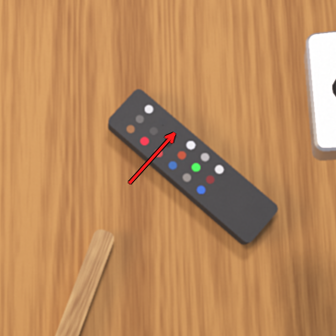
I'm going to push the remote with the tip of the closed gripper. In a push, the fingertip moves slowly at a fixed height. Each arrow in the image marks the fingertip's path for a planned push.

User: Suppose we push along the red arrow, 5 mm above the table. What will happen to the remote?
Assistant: It slides, and turns clockwise by about 30° (seen from above).
